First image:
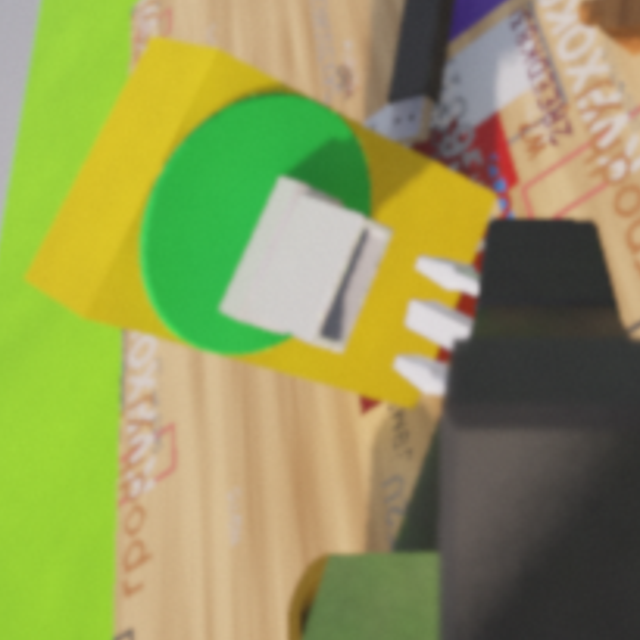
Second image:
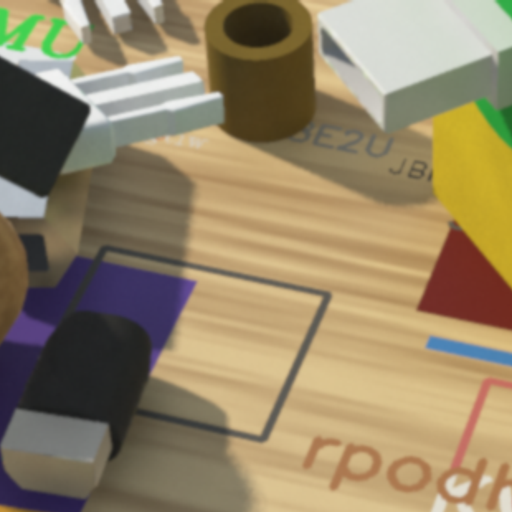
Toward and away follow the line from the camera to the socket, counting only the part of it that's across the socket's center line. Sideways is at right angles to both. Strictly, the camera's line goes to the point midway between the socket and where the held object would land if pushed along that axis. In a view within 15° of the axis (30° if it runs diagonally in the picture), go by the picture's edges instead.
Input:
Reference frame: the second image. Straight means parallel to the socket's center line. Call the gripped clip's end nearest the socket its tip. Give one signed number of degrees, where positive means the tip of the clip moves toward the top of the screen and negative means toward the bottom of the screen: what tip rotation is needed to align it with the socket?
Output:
7
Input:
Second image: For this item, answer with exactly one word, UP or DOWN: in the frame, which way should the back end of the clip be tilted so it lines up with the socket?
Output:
DOWN
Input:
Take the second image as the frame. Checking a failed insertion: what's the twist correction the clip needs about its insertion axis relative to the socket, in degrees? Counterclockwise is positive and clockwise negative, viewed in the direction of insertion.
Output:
-14°
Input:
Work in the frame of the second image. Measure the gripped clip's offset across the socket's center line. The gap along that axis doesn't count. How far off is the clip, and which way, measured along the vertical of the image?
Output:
6.1 mm toward the top
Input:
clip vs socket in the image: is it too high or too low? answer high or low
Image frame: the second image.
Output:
high
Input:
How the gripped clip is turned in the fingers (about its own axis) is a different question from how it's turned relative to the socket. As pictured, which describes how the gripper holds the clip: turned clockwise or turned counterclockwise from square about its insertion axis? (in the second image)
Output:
It's held turned clockwise from square.
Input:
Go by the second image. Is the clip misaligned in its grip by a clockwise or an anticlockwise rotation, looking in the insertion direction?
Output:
Clockwise
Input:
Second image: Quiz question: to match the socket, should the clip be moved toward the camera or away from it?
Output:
Away from it
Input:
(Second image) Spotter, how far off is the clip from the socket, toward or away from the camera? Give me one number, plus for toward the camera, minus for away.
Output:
+6.0 mm
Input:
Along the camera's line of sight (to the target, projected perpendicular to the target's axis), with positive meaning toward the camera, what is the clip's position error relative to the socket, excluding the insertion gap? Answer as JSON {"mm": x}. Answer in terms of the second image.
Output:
{"mm": 6.0}
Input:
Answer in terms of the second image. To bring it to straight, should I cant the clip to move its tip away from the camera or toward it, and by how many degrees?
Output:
Tip toward the camera, 3°
